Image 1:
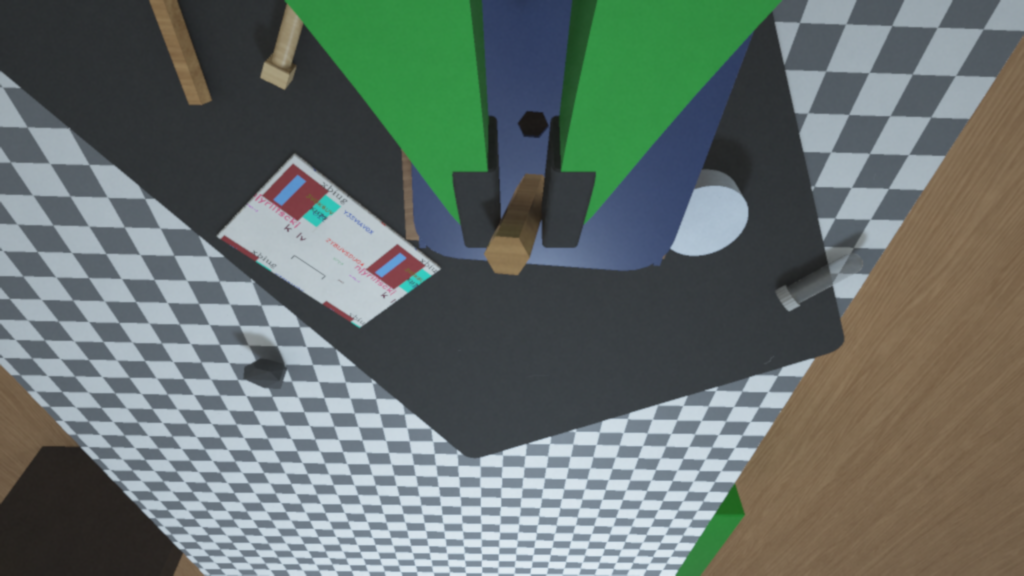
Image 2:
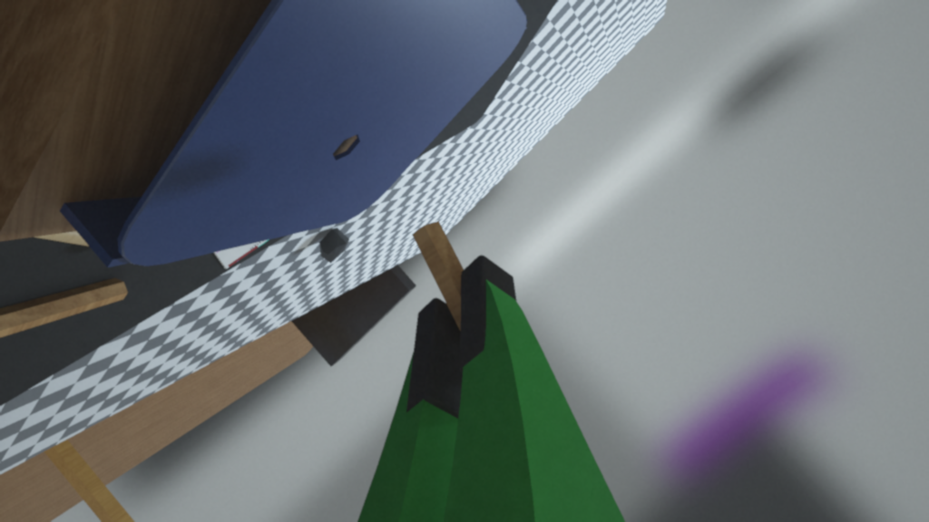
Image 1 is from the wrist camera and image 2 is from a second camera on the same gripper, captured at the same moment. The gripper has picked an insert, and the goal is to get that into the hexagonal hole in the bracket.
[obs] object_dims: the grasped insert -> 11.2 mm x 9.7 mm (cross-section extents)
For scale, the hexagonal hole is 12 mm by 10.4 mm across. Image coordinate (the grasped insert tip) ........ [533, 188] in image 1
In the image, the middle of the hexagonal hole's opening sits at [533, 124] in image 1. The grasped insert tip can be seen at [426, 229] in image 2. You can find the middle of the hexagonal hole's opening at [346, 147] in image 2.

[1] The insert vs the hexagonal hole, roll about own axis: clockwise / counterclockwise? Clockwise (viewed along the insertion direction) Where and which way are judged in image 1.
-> counterclockwise
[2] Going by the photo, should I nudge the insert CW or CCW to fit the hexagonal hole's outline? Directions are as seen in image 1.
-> Nudge it 5° CW.
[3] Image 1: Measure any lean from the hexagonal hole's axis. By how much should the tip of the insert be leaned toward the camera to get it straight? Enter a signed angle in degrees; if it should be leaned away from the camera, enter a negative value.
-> 15°
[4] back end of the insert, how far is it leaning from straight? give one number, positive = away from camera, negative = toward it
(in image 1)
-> -15°
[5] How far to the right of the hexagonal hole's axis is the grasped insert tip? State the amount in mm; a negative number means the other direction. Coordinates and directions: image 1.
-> -1
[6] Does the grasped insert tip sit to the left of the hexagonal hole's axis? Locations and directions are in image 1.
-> yes
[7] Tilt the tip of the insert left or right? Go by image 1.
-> Left
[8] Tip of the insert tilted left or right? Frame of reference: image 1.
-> Right
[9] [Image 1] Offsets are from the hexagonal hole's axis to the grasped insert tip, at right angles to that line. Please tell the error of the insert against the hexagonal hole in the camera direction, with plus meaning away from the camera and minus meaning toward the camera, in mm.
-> +4 mm
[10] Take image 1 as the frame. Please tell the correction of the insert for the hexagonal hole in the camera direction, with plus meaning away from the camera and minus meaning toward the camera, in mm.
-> -4 mm
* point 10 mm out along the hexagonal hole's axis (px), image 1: [533, 137]
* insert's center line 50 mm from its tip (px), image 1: [509, 250]
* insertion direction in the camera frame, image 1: [0.00, -0.68, 0.73]
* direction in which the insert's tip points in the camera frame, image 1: [0.16, -0.46, 0.87]
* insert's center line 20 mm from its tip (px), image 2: [453, 283]
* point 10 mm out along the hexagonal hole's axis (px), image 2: [366, 170]
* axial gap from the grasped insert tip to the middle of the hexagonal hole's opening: 37 mm
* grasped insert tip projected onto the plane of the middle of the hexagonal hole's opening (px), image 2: [353, 148]
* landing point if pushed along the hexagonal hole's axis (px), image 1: [530, 135]
